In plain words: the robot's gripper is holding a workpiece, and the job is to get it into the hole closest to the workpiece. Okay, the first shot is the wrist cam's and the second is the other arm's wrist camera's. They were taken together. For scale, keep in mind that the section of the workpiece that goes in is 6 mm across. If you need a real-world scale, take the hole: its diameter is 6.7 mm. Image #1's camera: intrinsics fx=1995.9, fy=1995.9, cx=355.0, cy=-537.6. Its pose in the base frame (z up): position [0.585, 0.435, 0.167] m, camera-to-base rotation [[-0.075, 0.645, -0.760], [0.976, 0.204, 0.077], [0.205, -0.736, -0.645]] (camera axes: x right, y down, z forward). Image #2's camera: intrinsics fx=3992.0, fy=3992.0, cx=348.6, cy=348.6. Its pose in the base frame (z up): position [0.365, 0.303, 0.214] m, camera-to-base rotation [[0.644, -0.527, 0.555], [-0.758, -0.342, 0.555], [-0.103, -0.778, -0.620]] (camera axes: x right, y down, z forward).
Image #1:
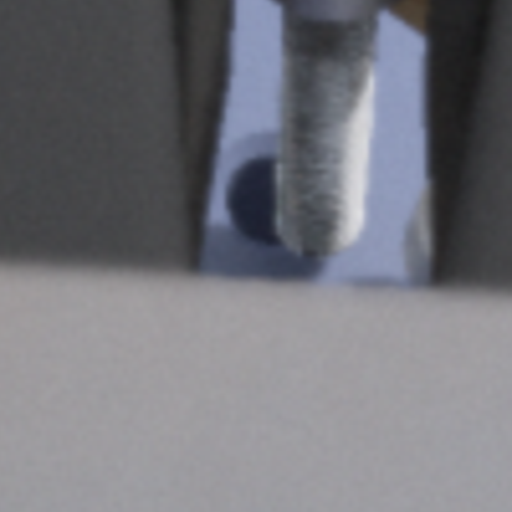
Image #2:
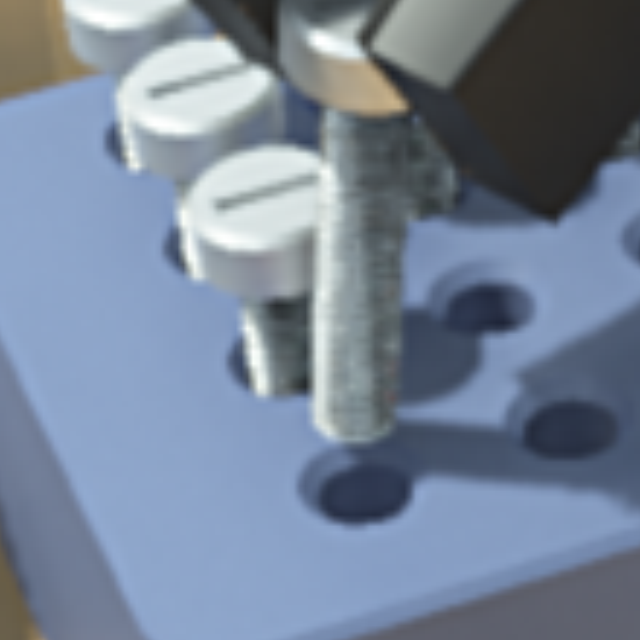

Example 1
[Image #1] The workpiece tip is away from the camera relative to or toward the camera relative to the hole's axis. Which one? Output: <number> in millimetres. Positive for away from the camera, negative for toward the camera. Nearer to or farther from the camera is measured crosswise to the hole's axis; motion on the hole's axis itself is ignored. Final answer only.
-2.2
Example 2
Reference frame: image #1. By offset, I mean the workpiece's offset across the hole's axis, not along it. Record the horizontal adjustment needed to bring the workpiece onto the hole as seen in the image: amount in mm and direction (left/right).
3.6 mm left
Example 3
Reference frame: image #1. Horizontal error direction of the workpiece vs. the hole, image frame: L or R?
R
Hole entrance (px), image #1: [274, 191]
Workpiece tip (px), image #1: [318, 220]
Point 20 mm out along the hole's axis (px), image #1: [330, 33]
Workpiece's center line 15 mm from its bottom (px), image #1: [325, 100]
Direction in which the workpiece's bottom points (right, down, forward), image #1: [-0.04, 0.75, 0.65]
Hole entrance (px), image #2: [363, 481]
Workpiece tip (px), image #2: [354, 415]
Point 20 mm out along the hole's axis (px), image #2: [332, 249]
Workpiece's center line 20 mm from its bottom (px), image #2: [363, 199]
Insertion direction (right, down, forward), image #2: [0.10, 0.78, 0.62]
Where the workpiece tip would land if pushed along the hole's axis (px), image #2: [358, 442]
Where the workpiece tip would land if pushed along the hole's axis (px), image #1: [311, 238]
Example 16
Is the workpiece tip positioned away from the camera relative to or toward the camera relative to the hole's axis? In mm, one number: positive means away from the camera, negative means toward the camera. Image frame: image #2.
4.2
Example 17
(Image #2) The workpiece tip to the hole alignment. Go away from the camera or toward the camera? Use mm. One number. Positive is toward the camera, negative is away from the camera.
4.2
